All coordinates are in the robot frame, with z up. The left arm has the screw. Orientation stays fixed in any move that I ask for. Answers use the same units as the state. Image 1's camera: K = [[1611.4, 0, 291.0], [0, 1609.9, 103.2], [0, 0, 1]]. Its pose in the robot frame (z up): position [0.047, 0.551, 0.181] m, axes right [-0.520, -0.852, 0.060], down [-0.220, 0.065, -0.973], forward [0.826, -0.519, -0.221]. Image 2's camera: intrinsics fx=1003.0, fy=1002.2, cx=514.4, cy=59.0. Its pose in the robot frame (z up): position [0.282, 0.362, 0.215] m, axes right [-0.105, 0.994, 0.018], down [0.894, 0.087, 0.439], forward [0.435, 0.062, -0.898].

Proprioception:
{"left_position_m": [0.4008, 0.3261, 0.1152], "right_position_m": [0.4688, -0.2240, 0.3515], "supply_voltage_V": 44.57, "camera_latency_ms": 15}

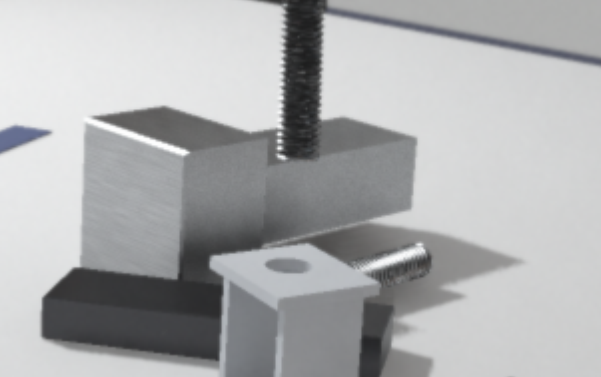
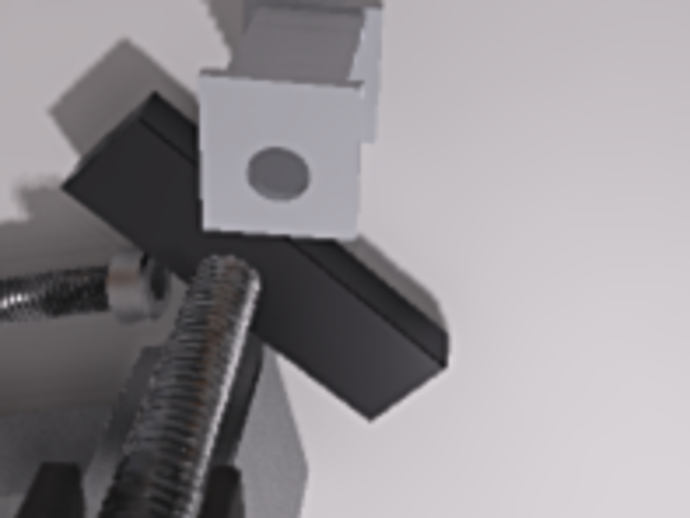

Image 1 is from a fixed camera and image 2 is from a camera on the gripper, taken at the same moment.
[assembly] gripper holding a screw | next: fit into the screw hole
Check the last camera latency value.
15 ms
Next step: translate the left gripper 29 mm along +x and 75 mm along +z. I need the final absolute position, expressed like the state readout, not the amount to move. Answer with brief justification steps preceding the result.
Now at [0.4008, 0.3261, 0.1152]
Move by [0.0290, 0.0000, 0.0750]
x: 0.4008 + 0.0290 = 0.4298
y: 0.3261 + 0.0000 = 0.3261
z: 0.1152 + 0.0750 = 0.1902
Final answer: [0.4298, 0.3261, 0.1902]
